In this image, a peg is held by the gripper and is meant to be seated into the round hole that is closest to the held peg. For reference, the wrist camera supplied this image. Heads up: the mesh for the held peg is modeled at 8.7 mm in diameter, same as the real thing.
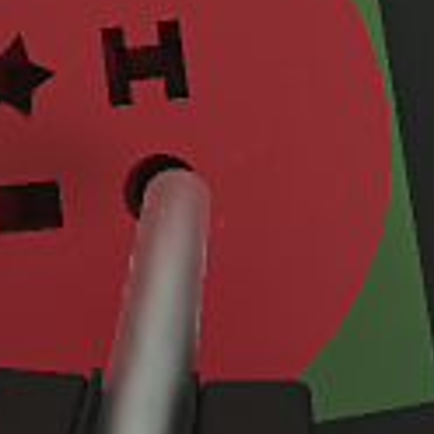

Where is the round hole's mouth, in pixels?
(161, 192)
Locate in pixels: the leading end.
(178, 196)
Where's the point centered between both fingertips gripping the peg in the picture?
(147, 412)
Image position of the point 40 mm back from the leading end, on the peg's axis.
(151, 373)
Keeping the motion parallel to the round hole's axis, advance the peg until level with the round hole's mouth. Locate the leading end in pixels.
(179, 193)
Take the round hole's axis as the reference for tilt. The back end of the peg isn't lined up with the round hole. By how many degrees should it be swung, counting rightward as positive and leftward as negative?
+3°
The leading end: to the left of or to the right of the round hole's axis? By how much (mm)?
Right, 2.5 mm
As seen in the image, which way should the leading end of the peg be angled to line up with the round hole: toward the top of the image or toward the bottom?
bottom
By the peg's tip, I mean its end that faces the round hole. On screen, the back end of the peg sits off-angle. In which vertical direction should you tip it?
Up
